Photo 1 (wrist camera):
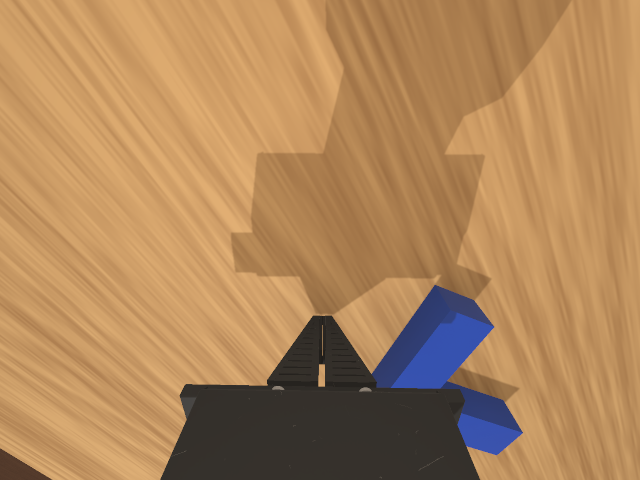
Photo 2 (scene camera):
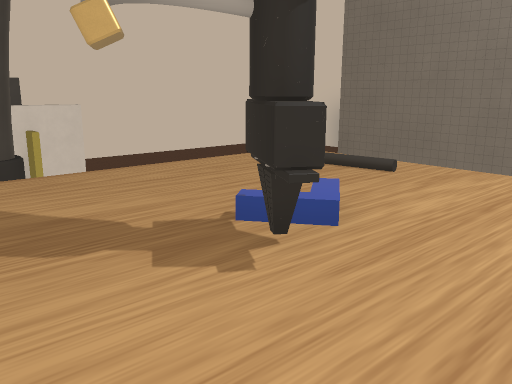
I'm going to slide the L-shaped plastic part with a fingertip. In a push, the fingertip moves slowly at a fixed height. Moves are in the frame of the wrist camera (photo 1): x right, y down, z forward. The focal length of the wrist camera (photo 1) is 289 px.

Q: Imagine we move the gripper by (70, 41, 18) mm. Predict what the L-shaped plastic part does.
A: It slides along with almost no turn.

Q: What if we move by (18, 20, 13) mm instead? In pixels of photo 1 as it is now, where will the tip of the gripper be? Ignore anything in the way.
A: (351, 348)

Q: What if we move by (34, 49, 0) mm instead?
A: (381, 407)
